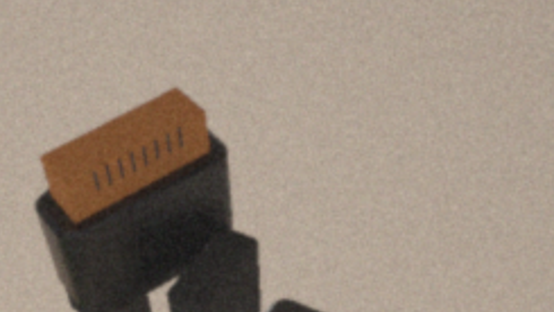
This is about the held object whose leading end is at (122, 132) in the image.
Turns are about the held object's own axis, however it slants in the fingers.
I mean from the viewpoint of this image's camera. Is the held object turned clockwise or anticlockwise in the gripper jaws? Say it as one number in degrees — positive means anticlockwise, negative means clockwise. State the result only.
-23

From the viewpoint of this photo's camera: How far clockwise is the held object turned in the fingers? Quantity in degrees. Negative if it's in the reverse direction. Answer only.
23
